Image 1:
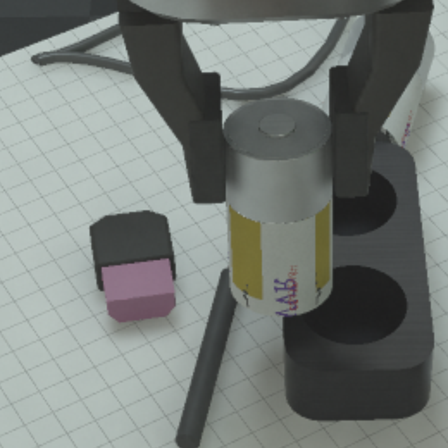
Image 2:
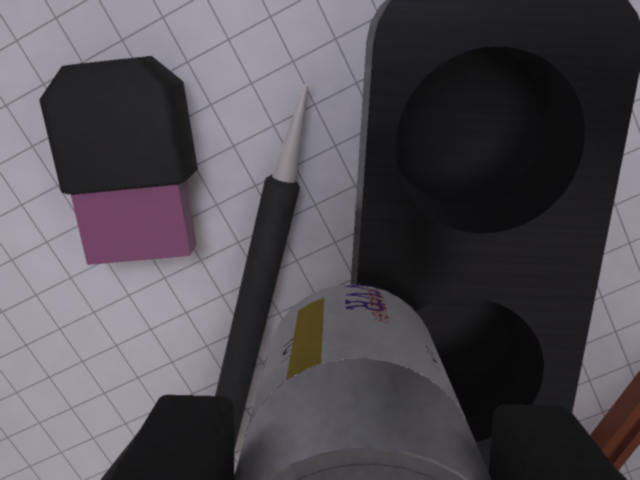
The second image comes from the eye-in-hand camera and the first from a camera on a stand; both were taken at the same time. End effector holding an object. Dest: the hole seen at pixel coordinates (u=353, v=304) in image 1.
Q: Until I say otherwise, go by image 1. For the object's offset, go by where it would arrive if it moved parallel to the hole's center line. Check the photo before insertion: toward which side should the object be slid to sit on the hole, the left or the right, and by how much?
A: The right, 23 mm
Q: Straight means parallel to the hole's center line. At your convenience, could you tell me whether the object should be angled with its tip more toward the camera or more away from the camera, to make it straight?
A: Away
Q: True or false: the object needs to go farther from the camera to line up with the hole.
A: False
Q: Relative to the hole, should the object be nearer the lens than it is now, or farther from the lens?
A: Nearer
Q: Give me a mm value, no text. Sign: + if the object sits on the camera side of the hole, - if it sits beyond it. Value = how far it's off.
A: -3
